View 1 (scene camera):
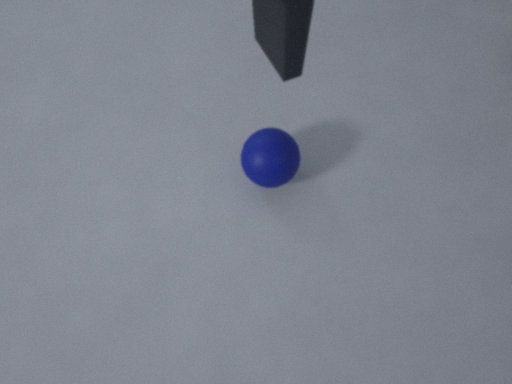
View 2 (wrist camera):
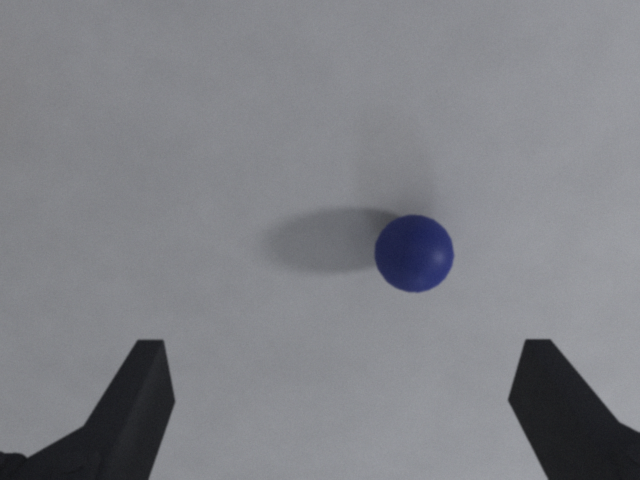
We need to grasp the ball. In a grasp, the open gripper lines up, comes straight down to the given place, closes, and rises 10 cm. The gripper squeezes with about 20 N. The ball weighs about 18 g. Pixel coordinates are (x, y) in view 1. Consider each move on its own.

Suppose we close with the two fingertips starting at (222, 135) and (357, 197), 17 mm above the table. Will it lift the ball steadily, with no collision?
Yes.

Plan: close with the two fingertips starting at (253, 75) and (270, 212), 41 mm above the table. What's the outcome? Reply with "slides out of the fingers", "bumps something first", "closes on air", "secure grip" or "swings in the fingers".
closes on air

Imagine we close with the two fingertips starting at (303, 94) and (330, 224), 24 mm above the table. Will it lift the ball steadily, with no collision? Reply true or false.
false
